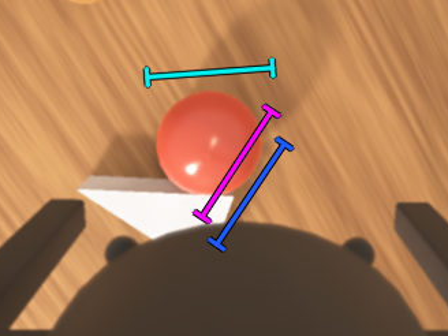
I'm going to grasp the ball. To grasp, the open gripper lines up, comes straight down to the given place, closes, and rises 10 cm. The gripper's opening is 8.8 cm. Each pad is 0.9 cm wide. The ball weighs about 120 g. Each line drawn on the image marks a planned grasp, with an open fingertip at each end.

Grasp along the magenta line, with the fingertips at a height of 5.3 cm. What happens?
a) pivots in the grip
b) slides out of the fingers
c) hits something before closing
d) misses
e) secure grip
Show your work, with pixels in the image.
Open fingertips: (202, 216) and (271, 111)
Way in: clear.
The fingers overlap it by 1.6 cm from their tips.
They meet a corner or a slope.
That's too steep for friction to hold.
Answer: b
